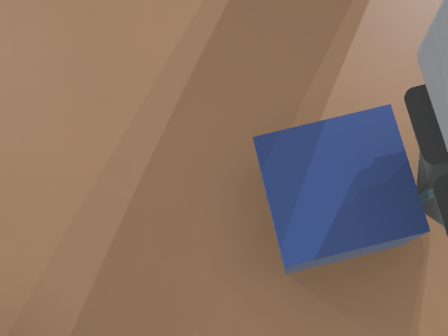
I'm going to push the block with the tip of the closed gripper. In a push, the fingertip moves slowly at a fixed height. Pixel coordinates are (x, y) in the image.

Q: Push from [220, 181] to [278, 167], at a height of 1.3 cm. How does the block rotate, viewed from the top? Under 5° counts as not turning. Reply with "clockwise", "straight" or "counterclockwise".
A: clockwise
